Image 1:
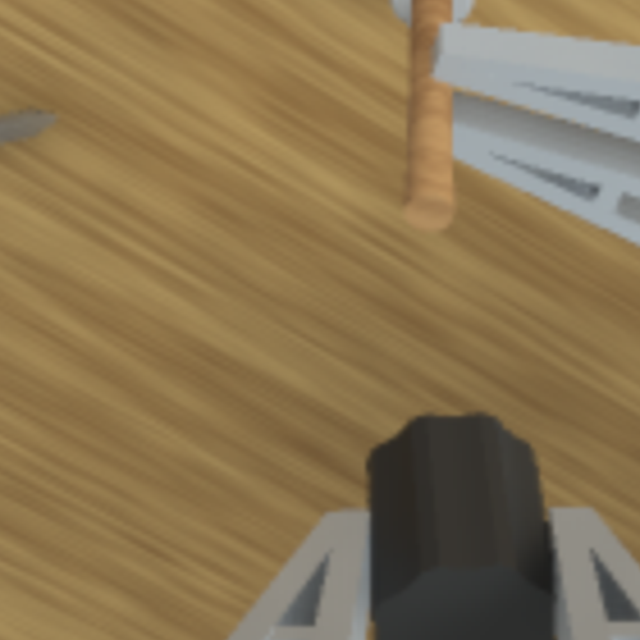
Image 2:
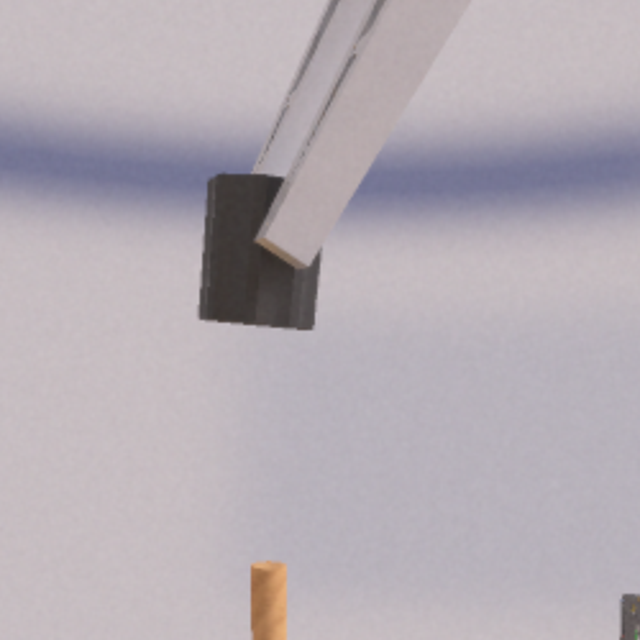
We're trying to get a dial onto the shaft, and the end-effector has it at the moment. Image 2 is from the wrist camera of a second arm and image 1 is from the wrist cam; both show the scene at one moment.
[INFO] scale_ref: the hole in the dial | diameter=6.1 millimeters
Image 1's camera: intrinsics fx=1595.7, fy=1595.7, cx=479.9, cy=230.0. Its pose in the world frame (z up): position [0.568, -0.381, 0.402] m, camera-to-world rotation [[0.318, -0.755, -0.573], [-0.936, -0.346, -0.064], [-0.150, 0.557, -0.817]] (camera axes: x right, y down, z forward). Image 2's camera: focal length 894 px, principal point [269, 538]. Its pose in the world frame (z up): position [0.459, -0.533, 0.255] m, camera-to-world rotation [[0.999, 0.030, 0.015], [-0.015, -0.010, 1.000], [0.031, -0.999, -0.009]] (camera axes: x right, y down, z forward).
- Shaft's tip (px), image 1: [429, 212]
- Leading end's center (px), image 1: [450, 474]
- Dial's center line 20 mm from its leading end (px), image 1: [466, 630]
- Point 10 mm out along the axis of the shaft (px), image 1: [428, 268]
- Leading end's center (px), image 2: [255, 325]
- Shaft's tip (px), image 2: [269, 565]
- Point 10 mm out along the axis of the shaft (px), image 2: [269, 504]
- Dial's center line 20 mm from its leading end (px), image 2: [268, 185]
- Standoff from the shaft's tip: 37.9 mm
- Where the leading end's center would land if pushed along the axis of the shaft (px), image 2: [256, 569]
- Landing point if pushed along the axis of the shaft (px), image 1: [450, 232]
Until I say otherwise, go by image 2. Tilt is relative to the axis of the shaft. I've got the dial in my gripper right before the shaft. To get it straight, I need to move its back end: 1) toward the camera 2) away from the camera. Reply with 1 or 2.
2
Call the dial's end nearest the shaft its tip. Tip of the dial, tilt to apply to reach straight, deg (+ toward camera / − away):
2°
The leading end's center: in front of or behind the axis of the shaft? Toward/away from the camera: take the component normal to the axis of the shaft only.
In front
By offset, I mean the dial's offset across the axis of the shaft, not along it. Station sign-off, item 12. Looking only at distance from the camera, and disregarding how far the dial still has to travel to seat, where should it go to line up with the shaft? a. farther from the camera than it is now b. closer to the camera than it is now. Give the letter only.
a
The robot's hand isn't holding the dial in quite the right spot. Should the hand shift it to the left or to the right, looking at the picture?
It should shift it to the right.
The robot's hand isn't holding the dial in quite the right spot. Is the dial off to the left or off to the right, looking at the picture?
It's off to the left.
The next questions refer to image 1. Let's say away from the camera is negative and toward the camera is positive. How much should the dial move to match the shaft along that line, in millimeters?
+2.9 mm
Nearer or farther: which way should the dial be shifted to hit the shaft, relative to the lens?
Nearer
